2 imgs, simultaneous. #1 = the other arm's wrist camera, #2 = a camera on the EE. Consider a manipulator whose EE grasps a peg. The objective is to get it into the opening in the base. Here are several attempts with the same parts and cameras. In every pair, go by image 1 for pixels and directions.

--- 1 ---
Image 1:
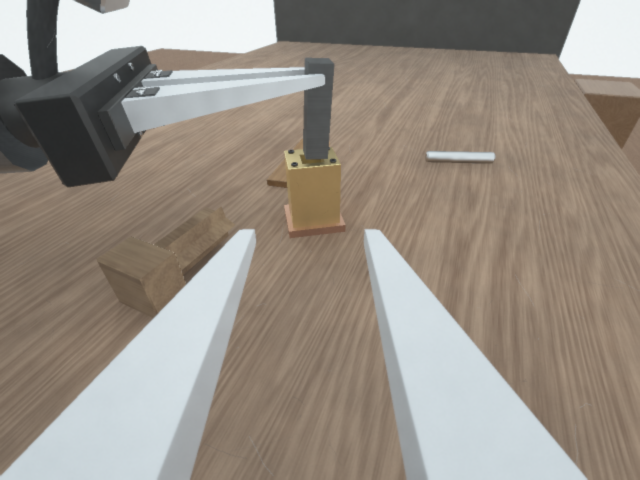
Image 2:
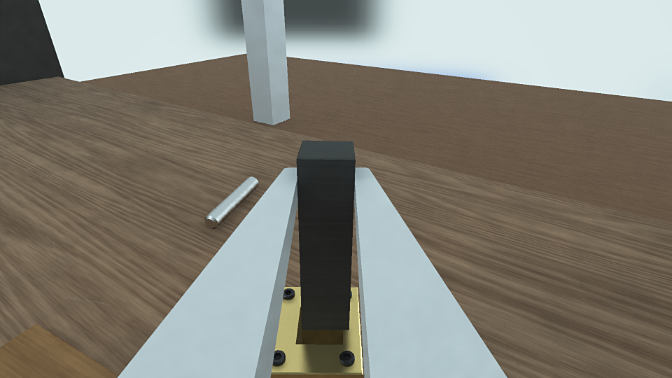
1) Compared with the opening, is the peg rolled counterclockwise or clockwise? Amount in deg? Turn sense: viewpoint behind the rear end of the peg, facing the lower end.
0 degrees
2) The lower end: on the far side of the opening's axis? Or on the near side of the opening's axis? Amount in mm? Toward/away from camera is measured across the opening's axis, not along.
1.6 mm to the near side
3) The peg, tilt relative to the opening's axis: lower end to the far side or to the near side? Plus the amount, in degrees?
0 degrees
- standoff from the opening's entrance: 3.6 mm

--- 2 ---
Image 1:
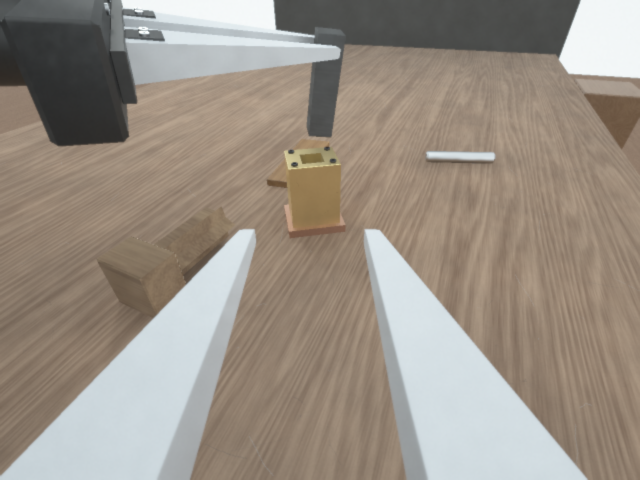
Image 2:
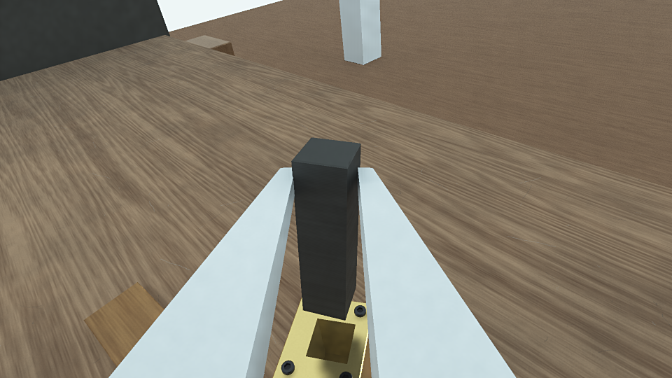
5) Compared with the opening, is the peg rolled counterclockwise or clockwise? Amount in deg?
2 degrees clockwise
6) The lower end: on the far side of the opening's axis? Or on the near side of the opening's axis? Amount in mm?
0.4 mm to the far side
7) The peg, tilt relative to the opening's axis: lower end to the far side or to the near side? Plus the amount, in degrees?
3 degrees to the far side
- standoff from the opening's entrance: 21.5 mm

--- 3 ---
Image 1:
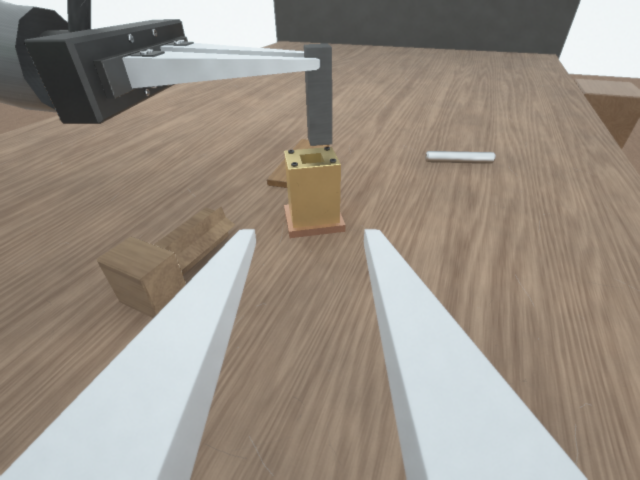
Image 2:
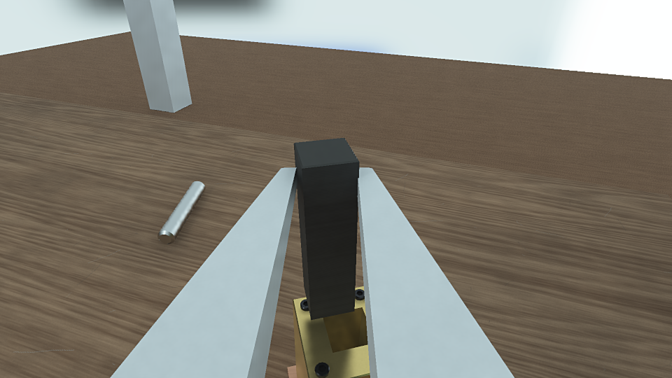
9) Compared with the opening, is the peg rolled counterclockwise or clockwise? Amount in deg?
1 degree clockwise
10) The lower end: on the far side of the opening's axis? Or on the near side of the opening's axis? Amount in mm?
8.1 mm to the far side
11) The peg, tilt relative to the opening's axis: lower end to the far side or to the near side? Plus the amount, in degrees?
2 degrees to the near side
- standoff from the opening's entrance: 10.8 mm

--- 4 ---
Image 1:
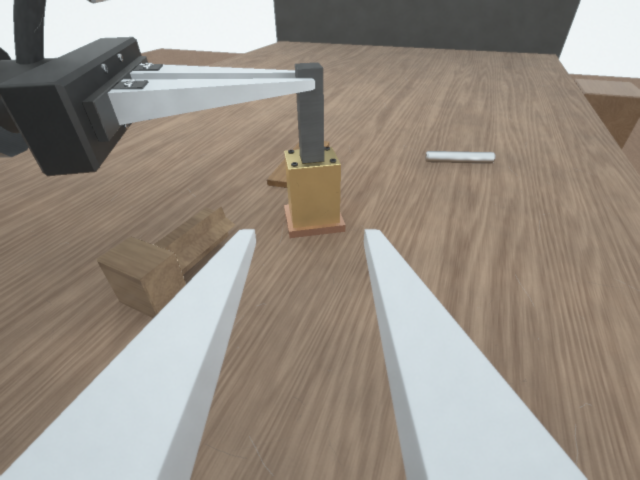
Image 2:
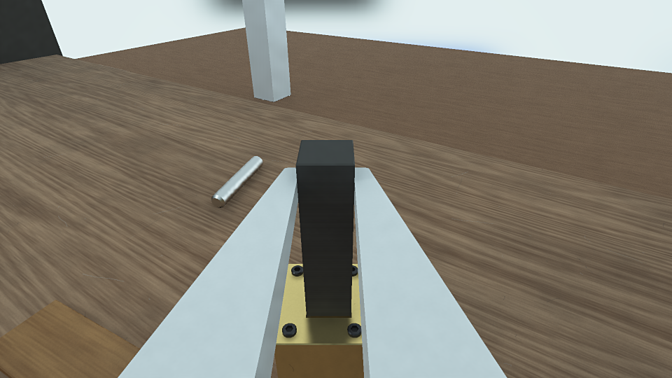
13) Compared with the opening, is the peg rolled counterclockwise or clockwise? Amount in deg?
0 degrees
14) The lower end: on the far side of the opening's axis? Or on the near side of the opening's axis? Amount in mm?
0.0 mm
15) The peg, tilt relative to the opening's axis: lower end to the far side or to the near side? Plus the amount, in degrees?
0 degrees
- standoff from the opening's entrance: 0.1 mm

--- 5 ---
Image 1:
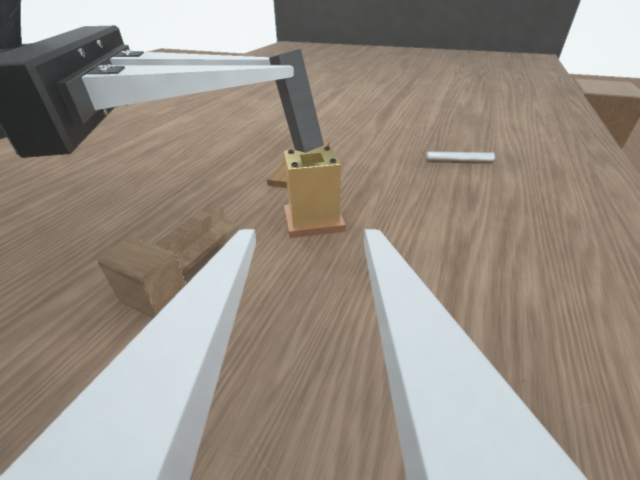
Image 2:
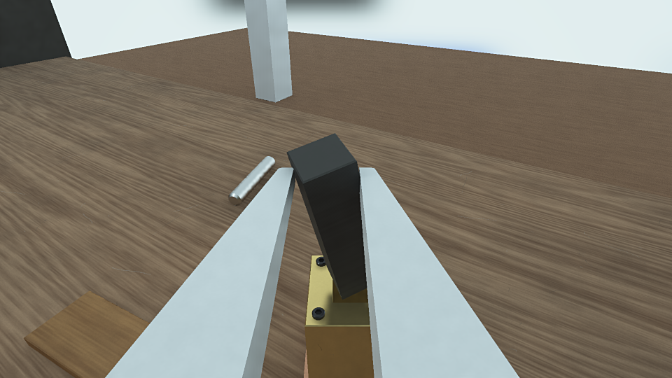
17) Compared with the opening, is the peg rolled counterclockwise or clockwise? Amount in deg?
22 degrees counterclockwise
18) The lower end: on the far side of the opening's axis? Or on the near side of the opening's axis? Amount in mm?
0.3 mm to the near side
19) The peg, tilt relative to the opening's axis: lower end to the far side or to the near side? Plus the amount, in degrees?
9 degrees to the near side
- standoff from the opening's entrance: 9.0 mm

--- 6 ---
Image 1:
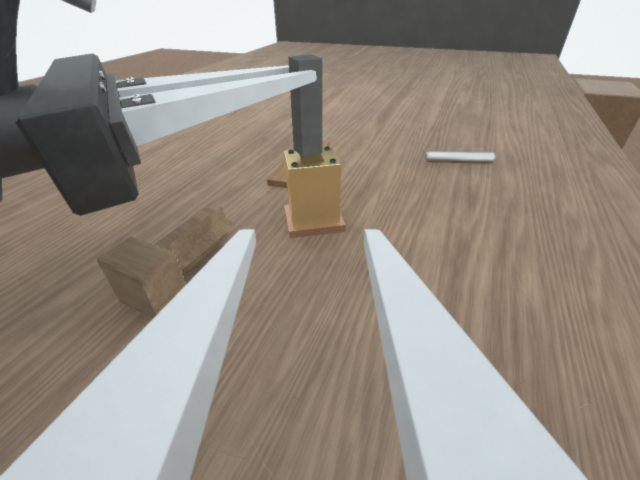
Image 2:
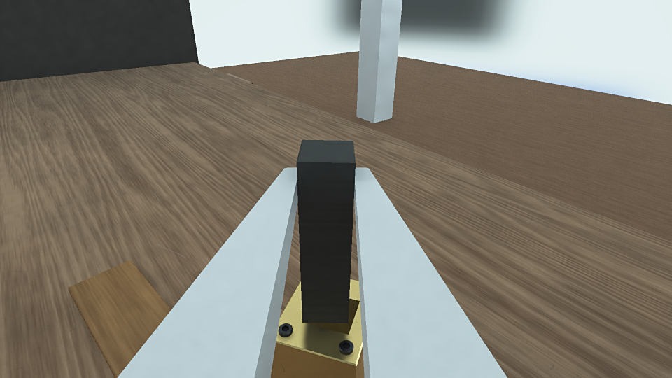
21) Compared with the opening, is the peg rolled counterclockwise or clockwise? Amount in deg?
17 degrees counterclockwise
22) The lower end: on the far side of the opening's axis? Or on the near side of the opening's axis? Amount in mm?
2.1 mm to the far side
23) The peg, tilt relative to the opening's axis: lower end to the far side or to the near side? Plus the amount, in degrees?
0 degrees
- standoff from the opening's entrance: 4.8 mm
